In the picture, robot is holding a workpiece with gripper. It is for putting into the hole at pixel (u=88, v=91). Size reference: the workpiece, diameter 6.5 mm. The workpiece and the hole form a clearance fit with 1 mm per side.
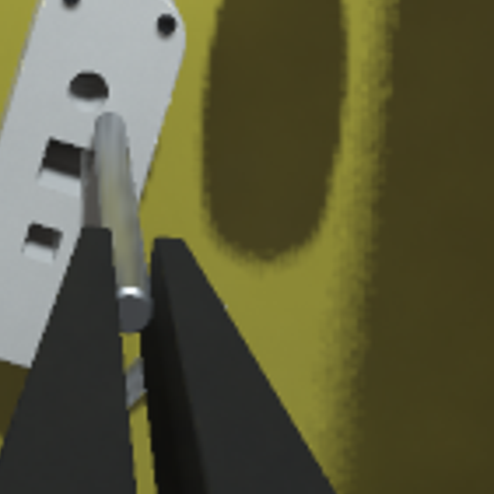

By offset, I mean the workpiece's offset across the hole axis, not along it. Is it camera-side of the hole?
No.
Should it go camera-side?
Yes.
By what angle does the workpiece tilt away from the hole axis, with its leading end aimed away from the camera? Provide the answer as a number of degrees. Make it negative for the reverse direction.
0.1
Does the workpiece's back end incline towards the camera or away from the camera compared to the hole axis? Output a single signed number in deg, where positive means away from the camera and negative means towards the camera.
-0.1
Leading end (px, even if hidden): [109, 126]
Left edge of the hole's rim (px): [68, 93]
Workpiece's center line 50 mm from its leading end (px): [124, 259]
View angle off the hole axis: 20.1°
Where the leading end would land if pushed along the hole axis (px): [109, 121]
